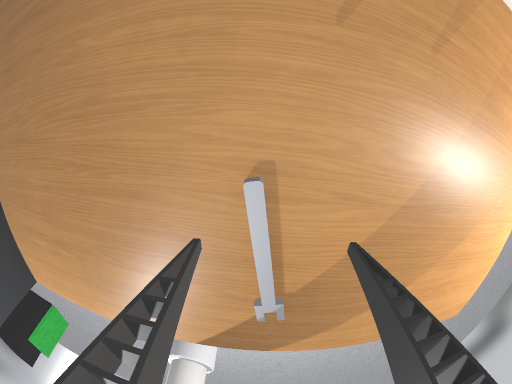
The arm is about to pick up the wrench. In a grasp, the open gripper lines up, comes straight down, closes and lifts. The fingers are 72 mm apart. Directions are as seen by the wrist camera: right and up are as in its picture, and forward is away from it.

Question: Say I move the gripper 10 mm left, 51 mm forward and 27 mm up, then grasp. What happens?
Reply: The fingers miss it, and close on air.

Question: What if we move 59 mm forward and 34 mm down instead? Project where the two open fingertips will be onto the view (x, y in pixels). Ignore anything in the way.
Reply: (222, 268) and (314, 270)

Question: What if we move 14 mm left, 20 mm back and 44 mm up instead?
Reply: (155, 143) and (339, 148)

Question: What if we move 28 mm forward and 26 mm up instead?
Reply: (212, 189) and (331, 193)
